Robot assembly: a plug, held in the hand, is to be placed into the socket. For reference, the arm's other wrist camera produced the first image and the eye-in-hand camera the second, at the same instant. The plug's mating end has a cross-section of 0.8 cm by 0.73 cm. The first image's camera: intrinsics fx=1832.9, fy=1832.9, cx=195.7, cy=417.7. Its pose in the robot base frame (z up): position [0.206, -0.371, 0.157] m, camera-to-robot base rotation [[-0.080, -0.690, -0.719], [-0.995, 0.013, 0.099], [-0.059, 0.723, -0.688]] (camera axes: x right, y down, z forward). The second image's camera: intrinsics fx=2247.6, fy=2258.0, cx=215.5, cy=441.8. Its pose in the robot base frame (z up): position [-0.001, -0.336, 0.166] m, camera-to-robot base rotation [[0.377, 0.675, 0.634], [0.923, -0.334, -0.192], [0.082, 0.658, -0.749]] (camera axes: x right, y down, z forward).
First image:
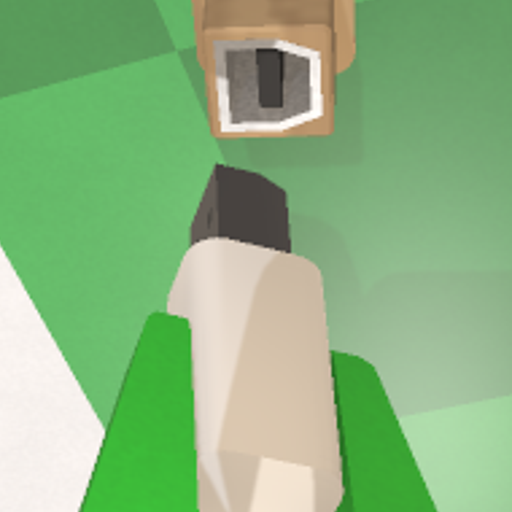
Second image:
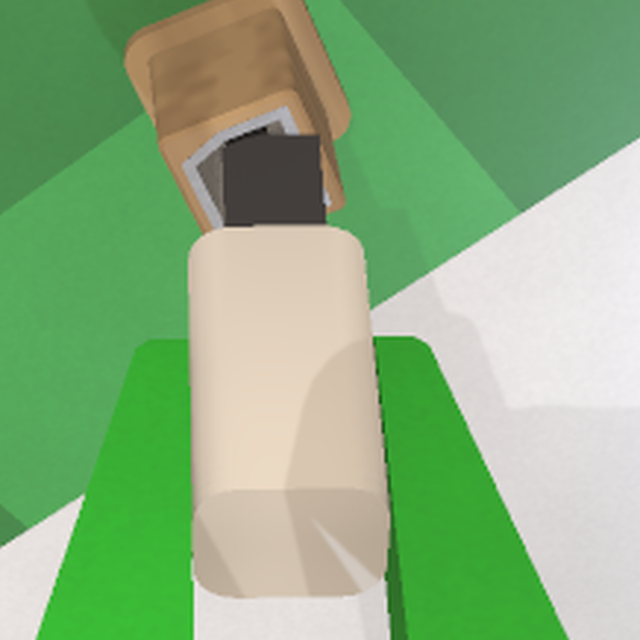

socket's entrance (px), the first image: (269, 85)
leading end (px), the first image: (239, 203)
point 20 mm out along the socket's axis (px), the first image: (261, 222)
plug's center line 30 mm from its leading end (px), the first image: (252, 429)
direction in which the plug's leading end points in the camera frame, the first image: [-0.02, -0.70, 0.71]
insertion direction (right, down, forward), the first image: [0.06, -0.72, 0.69]
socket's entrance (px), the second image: (253, 177)
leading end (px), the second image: (269, 175)
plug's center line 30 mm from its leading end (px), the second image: (285, 452)
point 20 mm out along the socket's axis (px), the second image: (278, 329)
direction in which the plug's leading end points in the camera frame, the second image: [-0.02, -0.70, 0.71]
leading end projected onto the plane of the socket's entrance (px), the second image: (257, 105)
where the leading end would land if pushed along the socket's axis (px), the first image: (243, 139)

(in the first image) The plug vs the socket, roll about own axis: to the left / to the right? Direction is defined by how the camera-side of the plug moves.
right

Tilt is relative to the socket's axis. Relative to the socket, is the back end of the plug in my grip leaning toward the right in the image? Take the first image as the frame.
Yes

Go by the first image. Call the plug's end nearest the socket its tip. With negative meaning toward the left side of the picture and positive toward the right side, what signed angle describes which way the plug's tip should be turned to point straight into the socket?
+4.4°

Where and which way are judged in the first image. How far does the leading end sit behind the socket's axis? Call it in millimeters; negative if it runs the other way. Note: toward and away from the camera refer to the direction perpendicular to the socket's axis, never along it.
+6.5

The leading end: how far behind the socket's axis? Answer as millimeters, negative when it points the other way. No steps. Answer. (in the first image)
+6.5

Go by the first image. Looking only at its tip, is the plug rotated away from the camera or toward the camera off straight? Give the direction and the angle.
Away from the camera, 2.1°

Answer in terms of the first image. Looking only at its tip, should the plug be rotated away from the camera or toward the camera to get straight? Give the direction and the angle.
Toward the camera, 2.1°

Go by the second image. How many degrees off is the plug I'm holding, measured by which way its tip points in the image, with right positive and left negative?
4.1°

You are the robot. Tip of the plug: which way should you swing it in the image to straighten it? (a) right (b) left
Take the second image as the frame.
b
